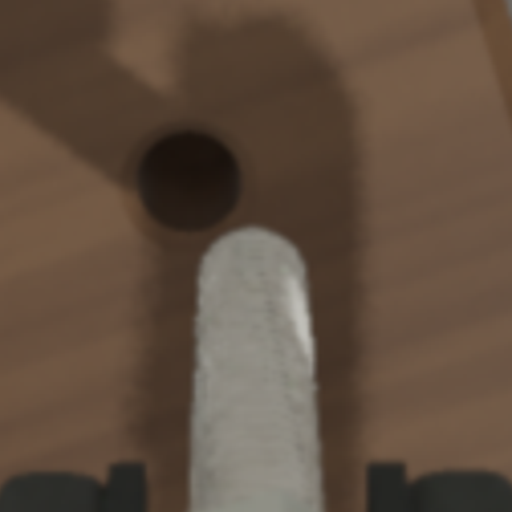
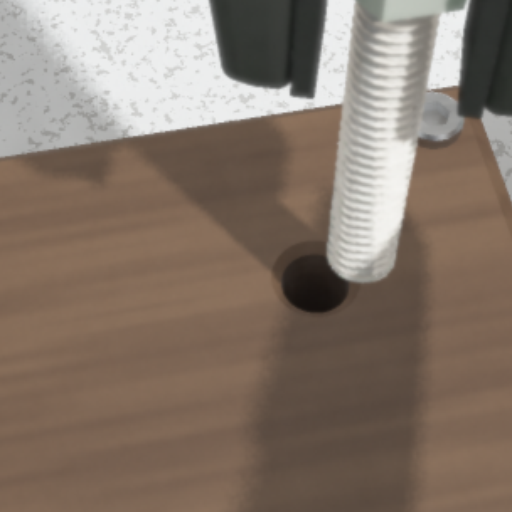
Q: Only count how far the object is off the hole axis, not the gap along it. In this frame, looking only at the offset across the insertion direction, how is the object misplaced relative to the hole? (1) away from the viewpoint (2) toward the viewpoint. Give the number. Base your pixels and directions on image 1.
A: 1

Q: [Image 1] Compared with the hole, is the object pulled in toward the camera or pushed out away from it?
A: Pushed out

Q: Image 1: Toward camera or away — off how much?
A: 2.2 mm away from the camera.

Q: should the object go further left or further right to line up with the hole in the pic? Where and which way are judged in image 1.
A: further left

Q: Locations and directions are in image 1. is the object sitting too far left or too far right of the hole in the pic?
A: too far right
